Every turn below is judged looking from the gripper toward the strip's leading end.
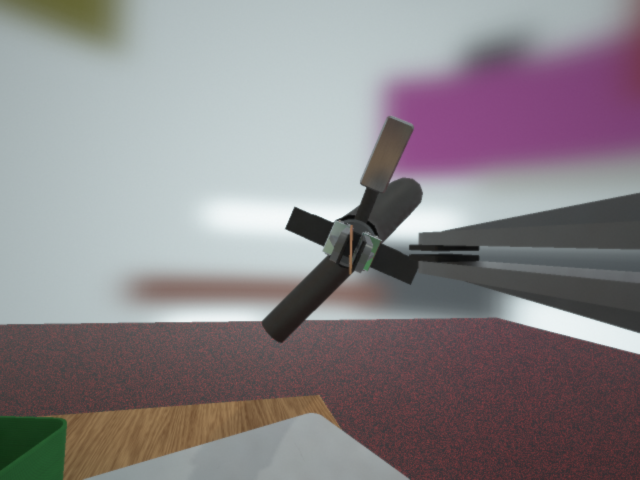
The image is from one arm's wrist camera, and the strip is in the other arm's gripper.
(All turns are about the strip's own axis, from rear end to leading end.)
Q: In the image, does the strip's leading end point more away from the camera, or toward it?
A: Toward
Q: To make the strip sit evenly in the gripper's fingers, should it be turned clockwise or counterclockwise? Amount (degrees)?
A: 22.7° counterclockwise
